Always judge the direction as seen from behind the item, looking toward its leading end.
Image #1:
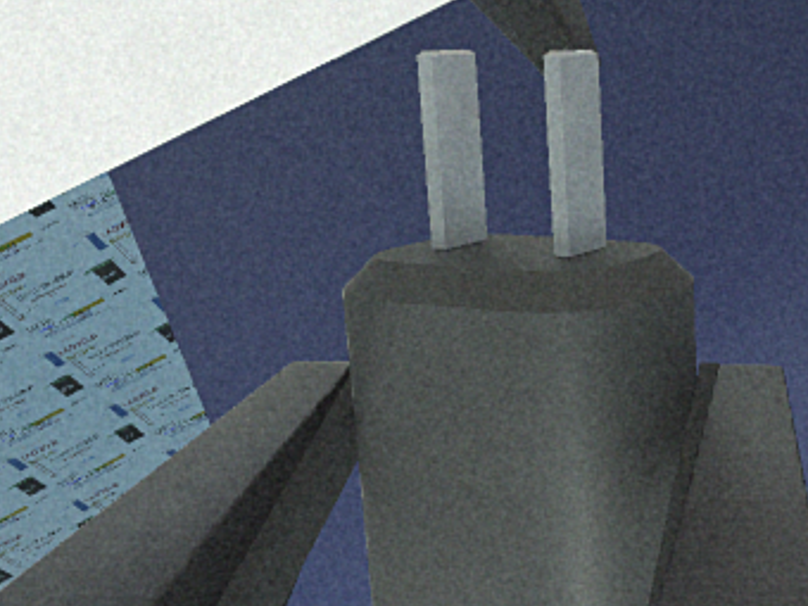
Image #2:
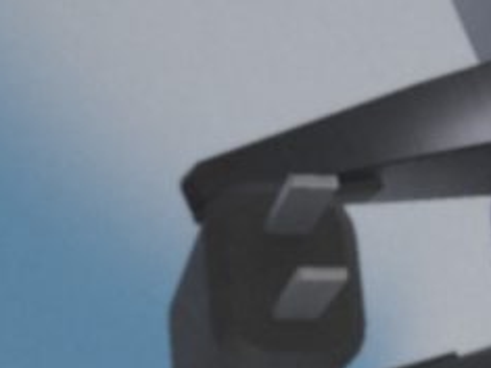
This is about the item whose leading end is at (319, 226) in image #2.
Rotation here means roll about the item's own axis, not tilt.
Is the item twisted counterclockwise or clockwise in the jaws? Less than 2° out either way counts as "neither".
counterclockwise
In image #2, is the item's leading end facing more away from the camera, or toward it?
toward
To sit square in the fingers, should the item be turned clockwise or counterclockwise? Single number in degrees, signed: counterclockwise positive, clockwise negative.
-18
